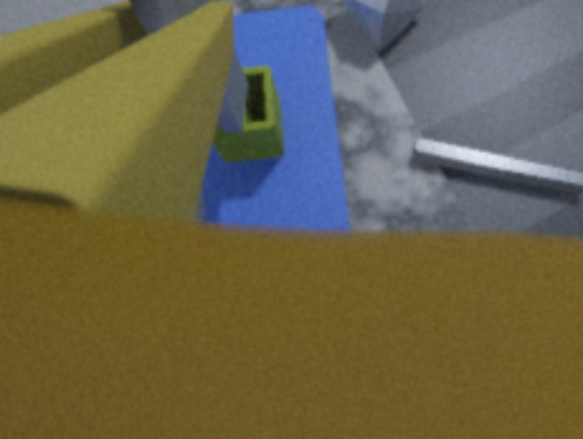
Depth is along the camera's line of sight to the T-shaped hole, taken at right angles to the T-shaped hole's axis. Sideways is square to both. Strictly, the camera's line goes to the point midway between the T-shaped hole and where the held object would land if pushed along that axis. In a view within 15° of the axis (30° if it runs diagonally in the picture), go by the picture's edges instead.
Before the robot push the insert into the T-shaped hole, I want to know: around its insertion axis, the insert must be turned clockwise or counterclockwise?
Counterclockwise
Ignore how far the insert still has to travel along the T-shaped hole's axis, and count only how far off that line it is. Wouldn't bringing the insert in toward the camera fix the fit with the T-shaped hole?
No
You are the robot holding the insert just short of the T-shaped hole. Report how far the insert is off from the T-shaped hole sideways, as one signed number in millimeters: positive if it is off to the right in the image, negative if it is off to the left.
-6.7 mm
